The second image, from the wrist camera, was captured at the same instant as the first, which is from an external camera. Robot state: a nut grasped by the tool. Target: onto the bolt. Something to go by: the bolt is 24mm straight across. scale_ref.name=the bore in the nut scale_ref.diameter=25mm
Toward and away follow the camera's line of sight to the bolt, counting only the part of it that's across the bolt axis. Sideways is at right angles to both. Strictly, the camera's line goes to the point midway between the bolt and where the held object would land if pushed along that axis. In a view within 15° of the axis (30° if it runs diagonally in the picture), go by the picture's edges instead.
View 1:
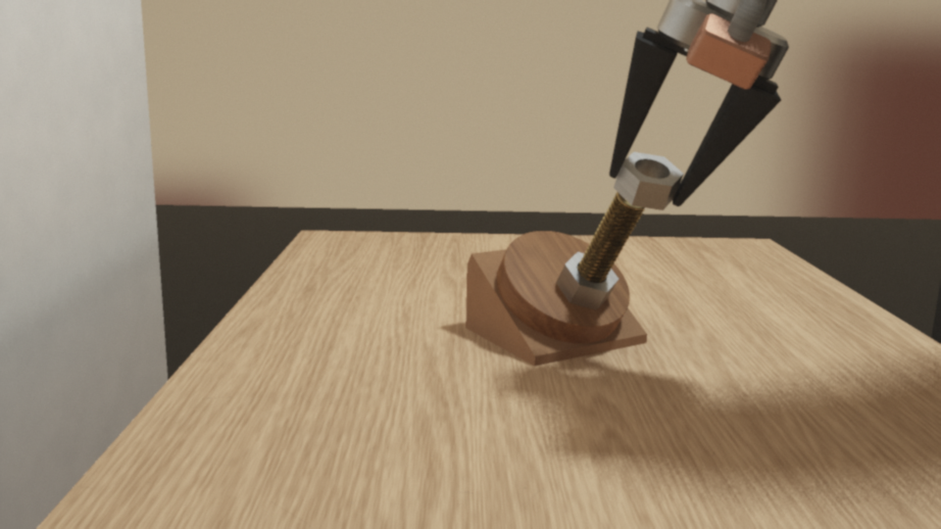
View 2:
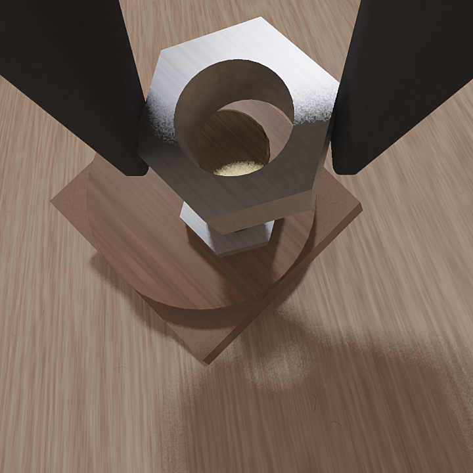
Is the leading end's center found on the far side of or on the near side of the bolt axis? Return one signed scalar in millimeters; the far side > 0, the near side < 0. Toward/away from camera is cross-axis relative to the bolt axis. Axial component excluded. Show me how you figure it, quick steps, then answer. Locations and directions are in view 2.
View 2: leading end at [246, 148], bolt at [225, 150]
View 1: leading end at [644, 193], bolt at [632, 197]
Let g be the gap along the axis, d the offset away from view 2's camera, and s the offset to the right in view 2
s ≈ 5.4 mm
In view 2 it looks -0.1 mm out along the axis: 0.29 g + 0.95 d - 0.07 s = -0.1
In view 1 it looks 6.7 mm out along the axis: 0.85 g + 0.52 d + 0.08 s = 6.7
Solving: g = 8.8 mm, d = -2.4 mm
Final answer: -2.4
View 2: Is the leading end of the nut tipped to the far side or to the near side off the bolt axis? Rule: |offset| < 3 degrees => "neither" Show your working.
Leading end at [246, 148]
20 mm back along its center line: [233, 117]
If it were straight, that would be at [247, 119]
The difference has a component of 2.6 px to the far side
At about 4.72 px/mm, that's 2.6 / 4.72 = 0.6 mm
Its rear end leans asin(0.6 / 20) = 2° that way, so its leading end points to the near side
Final answer: neither
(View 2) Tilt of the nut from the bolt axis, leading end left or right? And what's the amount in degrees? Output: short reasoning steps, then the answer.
Leading end at [246, 148]
20 mm back along its center line: [233, 117]
If it were straight, that would be at [247, 119]
The difference has a component of 14.5 px left
At about 4.89 px/mm, that's 14.5 / 4.89 = 3.0 mm
Its rear end leans asin(3.0 / 20) = 9° that way, so its leading end points right
Final answer: Right, 9 degrees
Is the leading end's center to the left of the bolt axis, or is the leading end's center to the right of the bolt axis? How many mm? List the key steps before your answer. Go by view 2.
Leading end at [246, 148], bolt at [225, 150]
Gap along the axis ≈ 8.8 mm
Pushed straight on, it lands at [246, 158]
Its miss has a component of 20.5 px right
Scale that way ≈ 3.8 px/mm
Offset = 20.5 / 3.8 = 5.4 mm
Final answer: Right, 5.4 mm
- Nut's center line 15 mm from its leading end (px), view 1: [650, 175]
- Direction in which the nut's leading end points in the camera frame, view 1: [-0.16, 0.77, 0.61]
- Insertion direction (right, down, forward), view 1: [-0.29, 0.71, 0.64]
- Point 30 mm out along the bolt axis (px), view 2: [220, 106]
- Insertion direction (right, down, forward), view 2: [0.01, 0.12, 0.99]
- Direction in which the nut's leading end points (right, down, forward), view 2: [0.16, 0.14, 0.98]
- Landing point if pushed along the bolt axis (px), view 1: [638, 202]
